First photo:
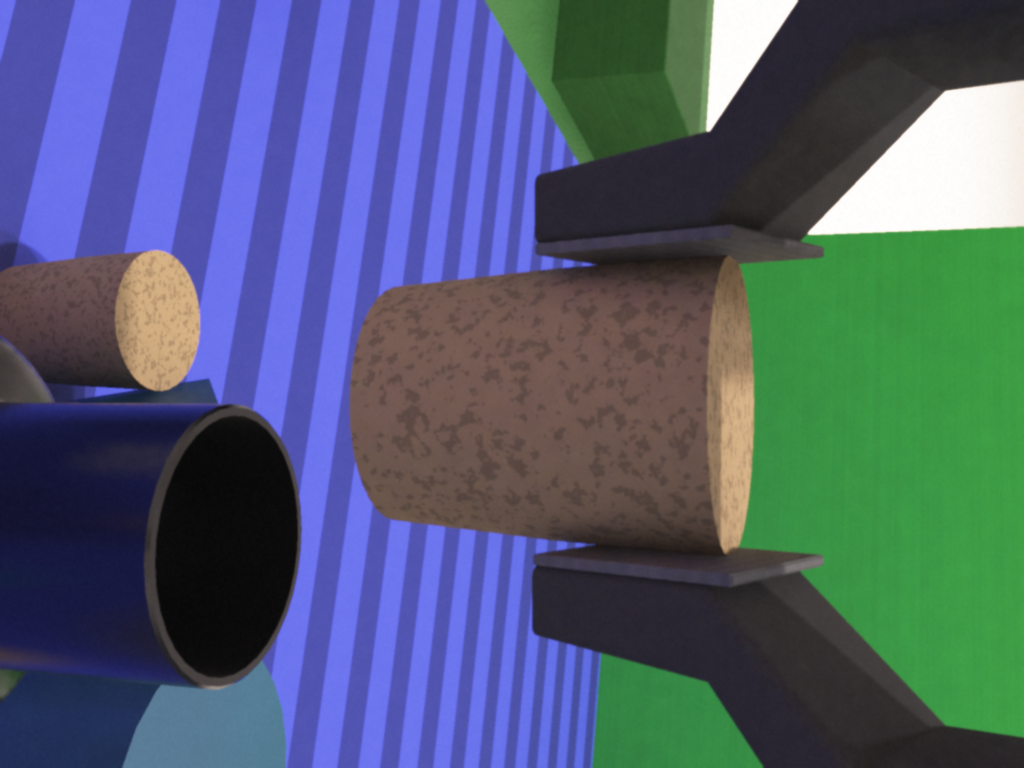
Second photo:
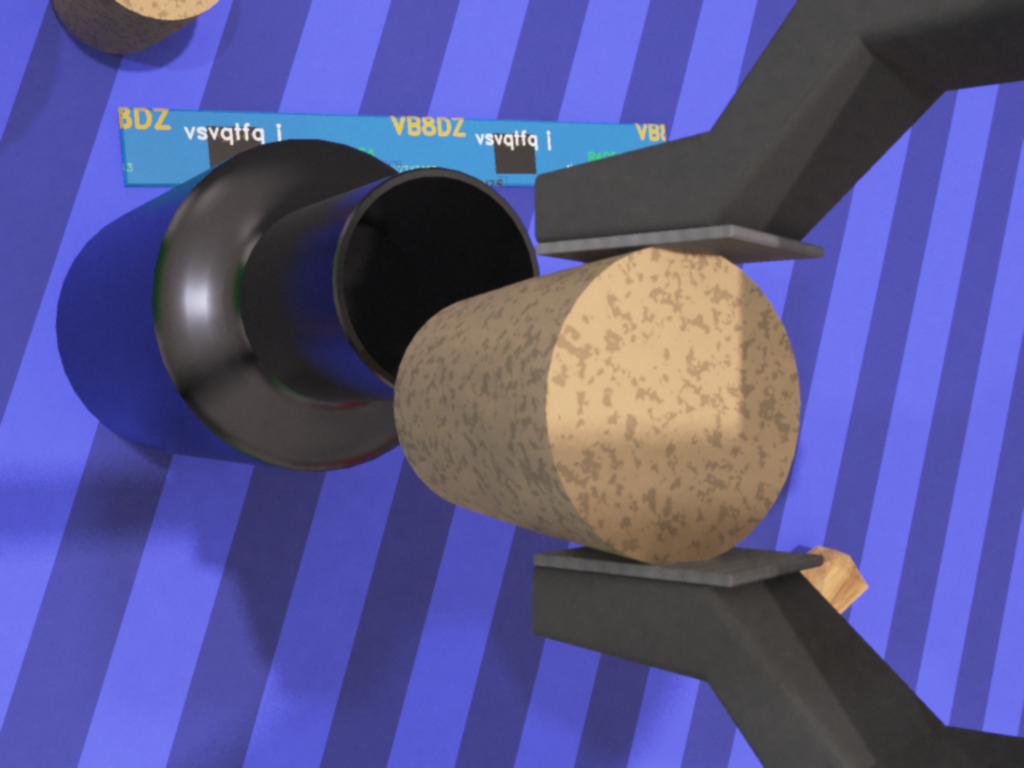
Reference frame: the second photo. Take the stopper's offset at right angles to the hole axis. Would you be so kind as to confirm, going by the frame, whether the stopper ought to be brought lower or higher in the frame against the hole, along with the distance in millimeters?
Higher, 17.1 mm
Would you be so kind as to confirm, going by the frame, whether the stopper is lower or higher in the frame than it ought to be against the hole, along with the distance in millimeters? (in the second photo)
Lower, 17.1 mm
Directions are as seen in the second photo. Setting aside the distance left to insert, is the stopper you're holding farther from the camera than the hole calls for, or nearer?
Nearer
